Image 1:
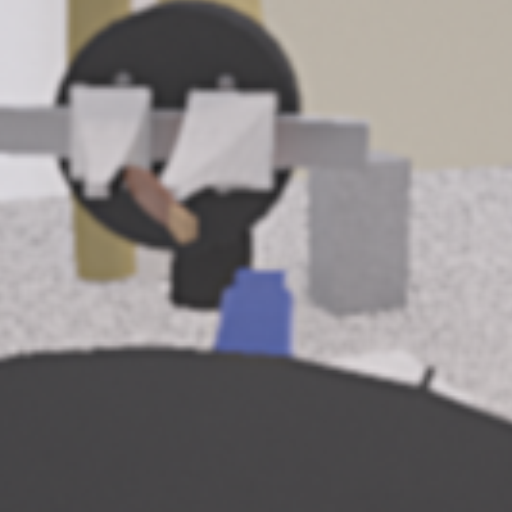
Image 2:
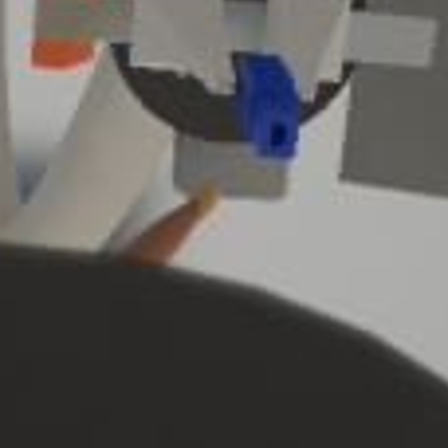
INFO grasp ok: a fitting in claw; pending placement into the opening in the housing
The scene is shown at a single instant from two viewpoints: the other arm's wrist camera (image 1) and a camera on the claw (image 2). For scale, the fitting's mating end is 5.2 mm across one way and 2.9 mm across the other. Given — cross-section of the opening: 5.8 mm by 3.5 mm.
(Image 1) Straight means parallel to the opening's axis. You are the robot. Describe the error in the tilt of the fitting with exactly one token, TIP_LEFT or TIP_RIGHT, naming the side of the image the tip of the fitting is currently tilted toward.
TIP_RIGHT
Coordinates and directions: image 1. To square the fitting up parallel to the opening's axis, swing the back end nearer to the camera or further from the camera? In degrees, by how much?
12° nearer
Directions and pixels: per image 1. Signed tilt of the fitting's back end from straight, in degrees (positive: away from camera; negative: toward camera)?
+12°
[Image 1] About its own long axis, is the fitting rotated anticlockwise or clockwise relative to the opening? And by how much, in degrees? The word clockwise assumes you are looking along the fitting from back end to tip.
Can't tell exactly from this view: somewhere between 2° clockwise and 31° anticlockwise. A closer look or another angle would help.
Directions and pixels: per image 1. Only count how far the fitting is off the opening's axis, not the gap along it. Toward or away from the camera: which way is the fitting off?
Toward the camera
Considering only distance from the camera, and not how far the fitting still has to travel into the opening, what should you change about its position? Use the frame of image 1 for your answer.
Move it farther from the camera
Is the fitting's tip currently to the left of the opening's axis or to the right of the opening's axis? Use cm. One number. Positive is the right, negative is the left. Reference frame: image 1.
-1.6
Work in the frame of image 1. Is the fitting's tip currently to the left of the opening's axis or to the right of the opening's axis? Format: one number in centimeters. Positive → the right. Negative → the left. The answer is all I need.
-1.6
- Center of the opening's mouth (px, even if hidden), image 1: (263, 297)
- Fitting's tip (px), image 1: (188, 229)
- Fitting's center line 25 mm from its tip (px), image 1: (164, 206)
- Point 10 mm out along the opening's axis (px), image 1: (265, 275)
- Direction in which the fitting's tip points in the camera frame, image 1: [0.35, 0.21, -0.91]
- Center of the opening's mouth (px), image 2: (279, 135)
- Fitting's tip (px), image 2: (212, 193)
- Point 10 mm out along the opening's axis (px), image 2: (285, 152)
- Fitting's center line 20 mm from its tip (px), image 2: (180, 223)
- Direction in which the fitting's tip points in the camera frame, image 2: [0.35, -0.19, 0.92]
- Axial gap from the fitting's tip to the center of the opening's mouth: 1.9 cm
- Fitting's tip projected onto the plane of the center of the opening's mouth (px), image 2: (207, 156)
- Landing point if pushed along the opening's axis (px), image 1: (174, 265)
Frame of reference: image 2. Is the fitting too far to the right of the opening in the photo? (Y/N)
N
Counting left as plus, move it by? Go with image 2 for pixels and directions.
-16 mm
